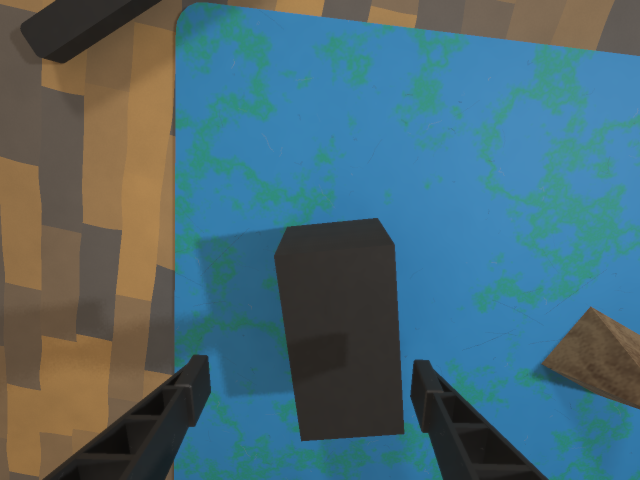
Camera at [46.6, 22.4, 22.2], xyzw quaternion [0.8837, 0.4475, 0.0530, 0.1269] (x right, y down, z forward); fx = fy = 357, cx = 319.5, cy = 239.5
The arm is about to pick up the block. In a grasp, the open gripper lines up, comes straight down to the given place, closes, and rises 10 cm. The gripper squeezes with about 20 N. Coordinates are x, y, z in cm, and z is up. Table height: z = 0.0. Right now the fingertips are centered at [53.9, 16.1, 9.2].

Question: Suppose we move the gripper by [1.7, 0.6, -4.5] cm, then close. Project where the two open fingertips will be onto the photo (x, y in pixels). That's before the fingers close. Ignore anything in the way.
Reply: [264, 338] and [419, 341]

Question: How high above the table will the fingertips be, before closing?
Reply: 4.8 cm

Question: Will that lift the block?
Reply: Yes
